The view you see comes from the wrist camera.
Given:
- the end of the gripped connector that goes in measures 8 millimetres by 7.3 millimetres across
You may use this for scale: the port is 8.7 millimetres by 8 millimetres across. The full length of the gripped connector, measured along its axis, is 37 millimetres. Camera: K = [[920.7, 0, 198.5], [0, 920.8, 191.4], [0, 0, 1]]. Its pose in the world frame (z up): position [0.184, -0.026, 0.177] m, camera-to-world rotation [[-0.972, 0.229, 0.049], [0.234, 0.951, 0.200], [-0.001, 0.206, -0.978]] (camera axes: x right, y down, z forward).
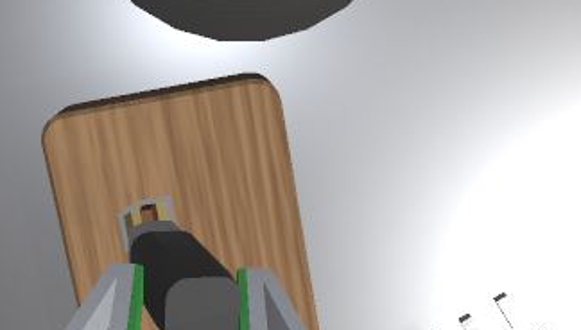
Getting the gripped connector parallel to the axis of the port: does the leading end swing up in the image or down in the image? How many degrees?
1° up

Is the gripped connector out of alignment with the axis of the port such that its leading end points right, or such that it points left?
left

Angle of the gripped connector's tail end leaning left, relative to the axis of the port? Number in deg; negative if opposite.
-14

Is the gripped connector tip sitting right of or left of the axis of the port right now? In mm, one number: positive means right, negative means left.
1

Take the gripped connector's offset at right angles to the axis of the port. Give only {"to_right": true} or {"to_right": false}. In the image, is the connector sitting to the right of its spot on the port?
{"to_right": true}

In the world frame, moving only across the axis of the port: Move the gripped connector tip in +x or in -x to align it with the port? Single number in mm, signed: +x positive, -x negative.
1

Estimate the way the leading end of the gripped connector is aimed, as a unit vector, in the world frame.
[0.24, -0.04, -0.97]

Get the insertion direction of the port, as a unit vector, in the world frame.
[0.00, 0.00, -1.00]

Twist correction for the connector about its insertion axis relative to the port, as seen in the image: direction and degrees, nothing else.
counterclockwise 12°

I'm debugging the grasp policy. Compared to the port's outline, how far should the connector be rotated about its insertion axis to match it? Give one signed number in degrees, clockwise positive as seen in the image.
-12°
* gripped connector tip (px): [149, 243]
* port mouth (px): [148, 228]
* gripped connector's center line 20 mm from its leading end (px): [175, 276]
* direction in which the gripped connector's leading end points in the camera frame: [-0.24, -0.19, 0.95]

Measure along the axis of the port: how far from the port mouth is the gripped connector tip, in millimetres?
Can't tell exactly from nearly end-on: roughly 6 to 24 mm. A look from the side would help.
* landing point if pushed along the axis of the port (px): [152, 227]
